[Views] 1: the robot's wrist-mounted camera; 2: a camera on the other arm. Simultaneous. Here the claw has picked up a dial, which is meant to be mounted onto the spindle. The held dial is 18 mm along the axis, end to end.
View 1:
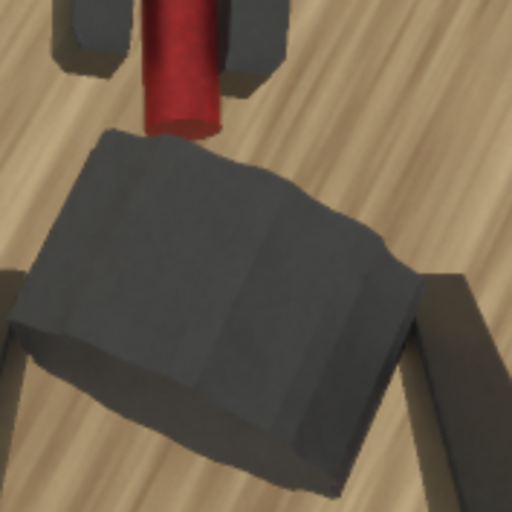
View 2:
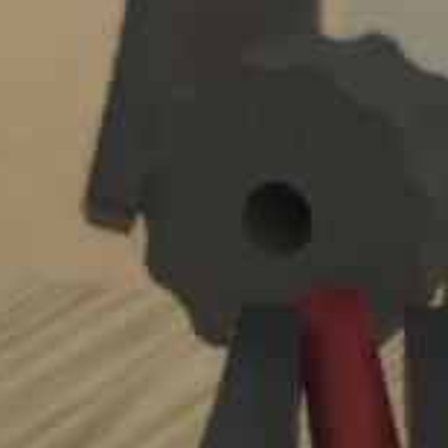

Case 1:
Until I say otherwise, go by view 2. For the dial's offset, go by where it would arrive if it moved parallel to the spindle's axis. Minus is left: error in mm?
-4 mm

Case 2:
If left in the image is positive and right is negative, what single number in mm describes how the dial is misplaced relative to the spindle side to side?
+4 mm

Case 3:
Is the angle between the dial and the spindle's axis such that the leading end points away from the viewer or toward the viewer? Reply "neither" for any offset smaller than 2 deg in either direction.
toward

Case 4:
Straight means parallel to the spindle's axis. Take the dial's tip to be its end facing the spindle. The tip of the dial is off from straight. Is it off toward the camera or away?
toward

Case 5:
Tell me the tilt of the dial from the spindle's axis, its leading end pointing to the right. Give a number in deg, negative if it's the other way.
-26

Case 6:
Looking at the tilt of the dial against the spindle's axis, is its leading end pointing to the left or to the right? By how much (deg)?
left, 26 deg

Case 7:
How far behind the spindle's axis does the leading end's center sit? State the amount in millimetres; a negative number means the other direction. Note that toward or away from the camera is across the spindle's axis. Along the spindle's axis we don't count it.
-7
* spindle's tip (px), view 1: (183, 130)
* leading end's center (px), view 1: (257, 223)
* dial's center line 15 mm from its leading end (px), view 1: (185, 375)
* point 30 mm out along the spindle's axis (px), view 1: (195, 458)
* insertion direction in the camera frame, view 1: [-0.03, -0.95, 0.31]
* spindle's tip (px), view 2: (332, 319)
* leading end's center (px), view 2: (277, 219)
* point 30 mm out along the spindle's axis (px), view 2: (310, 201)
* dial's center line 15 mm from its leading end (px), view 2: (334, 183)
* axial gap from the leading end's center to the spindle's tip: 10 mm
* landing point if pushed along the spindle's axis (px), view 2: (283, 260)
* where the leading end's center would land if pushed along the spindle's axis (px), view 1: (251, 113)

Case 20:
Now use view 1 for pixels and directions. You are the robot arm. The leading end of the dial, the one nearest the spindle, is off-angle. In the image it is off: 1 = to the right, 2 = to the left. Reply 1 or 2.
1

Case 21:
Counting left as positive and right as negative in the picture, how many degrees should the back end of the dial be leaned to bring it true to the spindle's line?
-27°

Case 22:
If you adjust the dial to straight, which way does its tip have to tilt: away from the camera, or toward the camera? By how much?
Toward the camera, 3 degrees

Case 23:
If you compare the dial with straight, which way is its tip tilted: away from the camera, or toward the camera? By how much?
Away from the camera, 3 degrees
